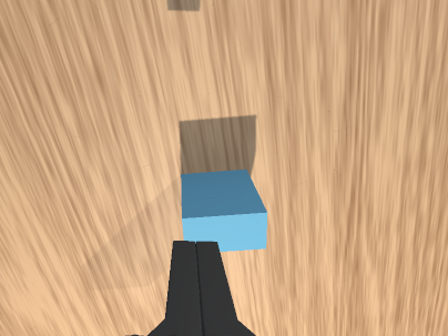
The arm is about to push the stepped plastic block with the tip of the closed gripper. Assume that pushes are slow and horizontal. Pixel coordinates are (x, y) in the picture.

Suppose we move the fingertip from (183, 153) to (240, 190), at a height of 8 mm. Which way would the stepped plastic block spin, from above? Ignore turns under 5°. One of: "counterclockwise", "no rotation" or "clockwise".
clockwise
